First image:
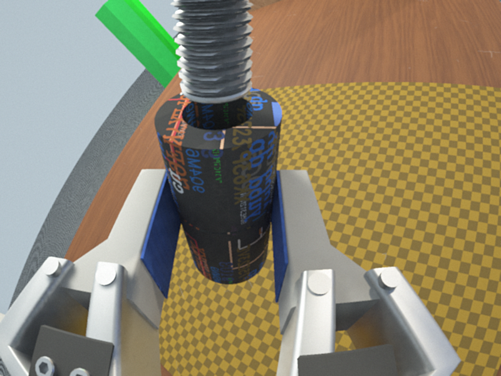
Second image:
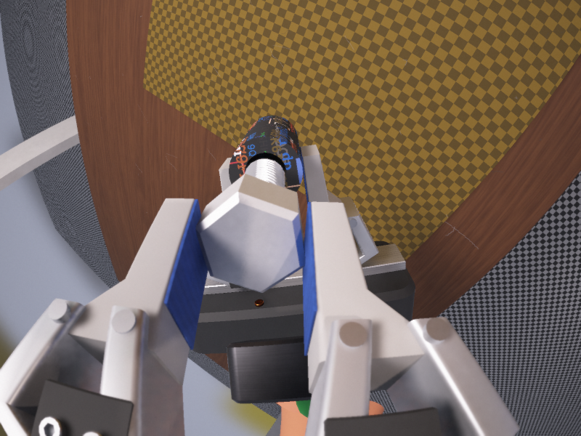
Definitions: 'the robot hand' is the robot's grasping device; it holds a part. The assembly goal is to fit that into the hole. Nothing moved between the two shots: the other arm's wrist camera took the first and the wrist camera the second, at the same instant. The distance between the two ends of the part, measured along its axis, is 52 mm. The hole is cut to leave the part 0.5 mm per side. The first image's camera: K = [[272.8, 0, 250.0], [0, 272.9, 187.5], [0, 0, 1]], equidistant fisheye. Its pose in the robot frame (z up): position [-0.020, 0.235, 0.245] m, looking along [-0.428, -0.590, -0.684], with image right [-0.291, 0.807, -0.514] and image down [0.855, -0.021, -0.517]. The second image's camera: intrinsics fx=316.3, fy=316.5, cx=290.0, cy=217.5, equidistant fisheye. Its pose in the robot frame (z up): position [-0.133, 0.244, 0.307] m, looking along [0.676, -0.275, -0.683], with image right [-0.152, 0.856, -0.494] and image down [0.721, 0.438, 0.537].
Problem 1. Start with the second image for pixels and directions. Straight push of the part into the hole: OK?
Yes. It's lined up and straight, so slide it straight in.
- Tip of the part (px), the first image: (216, 88)
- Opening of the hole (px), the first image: (217, 110)
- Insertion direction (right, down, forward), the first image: [-0.01, 0.69, 0.72]
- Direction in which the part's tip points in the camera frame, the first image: [-0.01, 0.69, 0.72]
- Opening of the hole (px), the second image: (265, 173)
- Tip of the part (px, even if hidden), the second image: (264, 177)
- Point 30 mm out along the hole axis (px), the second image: (259, 202)
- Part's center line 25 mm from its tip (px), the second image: (259, 203)
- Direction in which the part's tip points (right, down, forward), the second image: [-0.01, -0.44, 0.90]
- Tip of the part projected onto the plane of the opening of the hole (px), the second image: (265, 173)
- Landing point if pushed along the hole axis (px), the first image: (218, 110)
